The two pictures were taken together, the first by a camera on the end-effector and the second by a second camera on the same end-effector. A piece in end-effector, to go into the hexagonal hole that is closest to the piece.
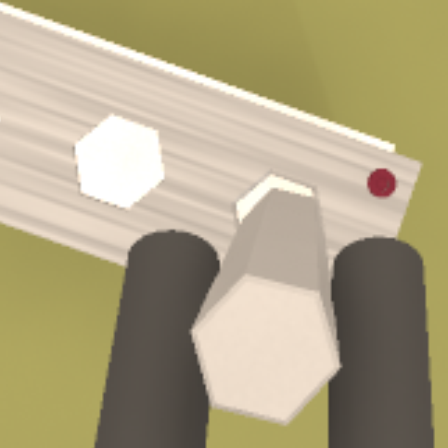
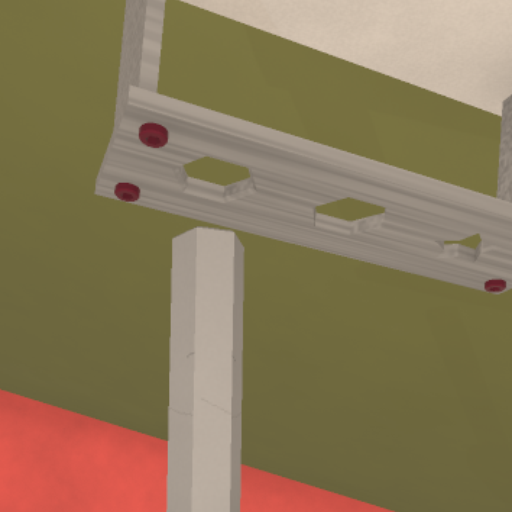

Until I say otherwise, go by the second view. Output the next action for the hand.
Tilt the piece's back end 4 degrees left, pivoting on its leading end. Roll it 6 degrees clockwise, as seen from its back end. Then slide it straight in.
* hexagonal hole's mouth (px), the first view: [278, 219]
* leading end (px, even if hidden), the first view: [283, 228]
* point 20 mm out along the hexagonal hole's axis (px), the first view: [284, 233]
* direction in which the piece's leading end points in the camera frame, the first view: [-0.04, 0.11, 0.99]
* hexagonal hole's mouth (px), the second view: [215, 181]
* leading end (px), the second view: [208, 240]
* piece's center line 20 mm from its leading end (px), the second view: [206, 347]
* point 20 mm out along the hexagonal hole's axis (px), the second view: [206, 286]
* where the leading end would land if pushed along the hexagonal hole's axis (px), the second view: [214, 180]
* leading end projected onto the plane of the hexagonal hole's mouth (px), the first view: [280, 220]
